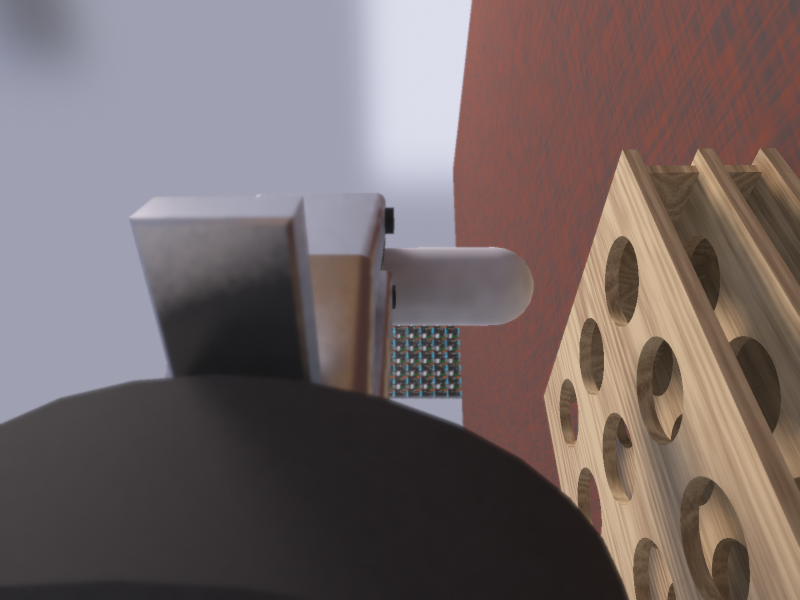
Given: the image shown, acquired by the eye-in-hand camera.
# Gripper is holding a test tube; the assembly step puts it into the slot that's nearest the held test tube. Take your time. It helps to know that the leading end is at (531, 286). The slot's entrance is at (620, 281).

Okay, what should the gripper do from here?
It's lined up and straight, so guide it straight in.

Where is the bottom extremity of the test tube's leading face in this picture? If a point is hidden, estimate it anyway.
(531, 293)

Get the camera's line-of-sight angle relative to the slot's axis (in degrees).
70

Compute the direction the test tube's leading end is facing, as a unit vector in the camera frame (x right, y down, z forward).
[1.00, -0.01, -0.02]

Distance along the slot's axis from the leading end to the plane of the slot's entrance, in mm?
22.1 mm

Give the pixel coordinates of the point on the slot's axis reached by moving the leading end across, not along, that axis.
(532, 282)

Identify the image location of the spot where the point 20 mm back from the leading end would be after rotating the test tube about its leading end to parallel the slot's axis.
(452, 286)

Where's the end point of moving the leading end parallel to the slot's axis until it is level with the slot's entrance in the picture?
(619, 285)
